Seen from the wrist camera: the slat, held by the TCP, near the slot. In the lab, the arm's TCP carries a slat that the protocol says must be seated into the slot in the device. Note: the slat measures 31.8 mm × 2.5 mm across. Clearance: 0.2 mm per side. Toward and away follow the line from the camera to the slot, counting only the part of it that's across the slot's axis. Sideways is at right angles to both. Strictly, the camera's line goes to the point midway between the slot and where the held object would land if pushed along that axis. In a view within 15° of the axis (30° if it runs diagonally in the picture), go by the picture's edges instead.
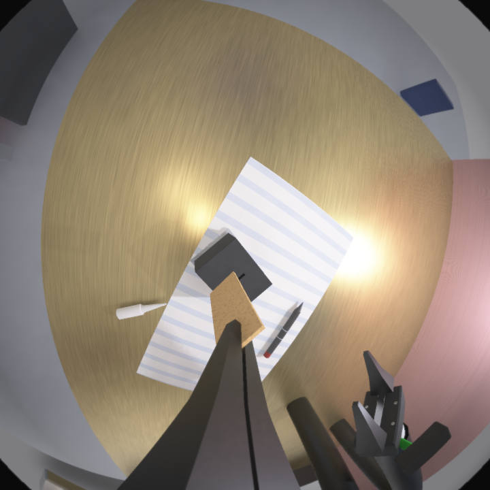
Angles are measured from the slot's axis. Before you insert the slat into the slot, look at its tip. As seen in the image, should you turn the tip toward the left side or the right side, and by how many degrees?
The left side, 2 degrees

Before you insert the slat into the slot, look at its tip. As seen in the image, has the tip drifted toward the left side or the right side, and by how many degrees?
The right side, 2 degrees

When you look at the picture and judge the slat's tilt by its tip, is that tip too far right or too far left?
The tip is too far right.

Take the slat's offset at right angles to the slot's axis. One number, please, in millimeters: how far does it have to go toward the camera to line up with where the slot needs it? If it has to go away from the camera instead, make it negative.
-19.9 mm

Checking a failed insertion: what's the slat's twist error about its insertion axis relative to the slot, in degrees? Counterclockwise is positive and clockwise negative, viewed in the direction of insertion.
5°

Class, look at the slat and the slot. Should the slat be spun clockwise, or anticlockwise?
clockwise

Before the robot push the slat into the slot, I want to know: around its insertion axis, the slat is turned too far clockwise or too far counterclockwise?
Too far counterclockwise

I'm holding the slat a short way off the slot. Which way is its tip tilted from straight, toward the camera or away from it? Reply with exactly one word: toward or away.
away

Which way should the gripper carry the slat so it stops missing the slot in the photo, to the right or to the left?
It should carry it to the right.

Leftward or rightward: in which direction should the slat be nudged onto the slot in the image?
Rightward

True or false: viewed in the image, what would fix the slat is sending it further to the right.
True
